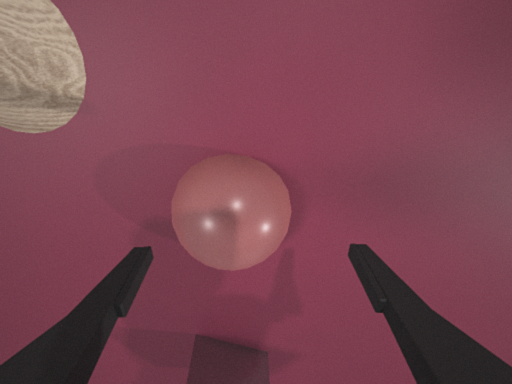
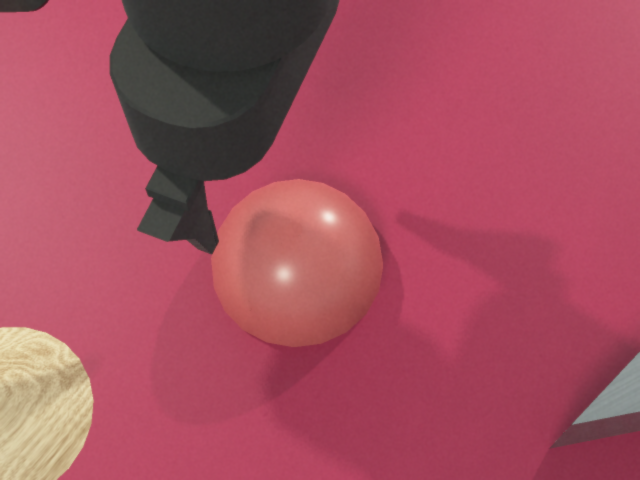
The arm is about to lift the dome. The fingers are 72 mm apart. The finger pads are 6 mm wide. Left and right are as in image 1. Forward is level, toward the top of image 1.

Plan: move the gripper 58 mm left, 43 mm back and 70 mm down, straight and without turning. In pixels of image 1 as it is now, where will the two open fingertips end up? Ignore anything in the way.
(111, 233) and (218, 232)

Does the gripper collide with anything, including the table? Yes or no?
Yes

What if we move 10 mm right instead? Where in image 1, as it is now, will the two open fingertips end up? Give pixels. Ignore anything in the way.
(180, 251) and (375, 248)

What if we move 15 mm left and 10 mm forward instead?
(104, 230) and (310, 228)

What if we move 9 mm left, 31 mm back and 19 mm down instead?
(158, 275) and (307, 273)

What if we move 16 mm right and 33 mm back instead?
(205, 310) and (373, 307)
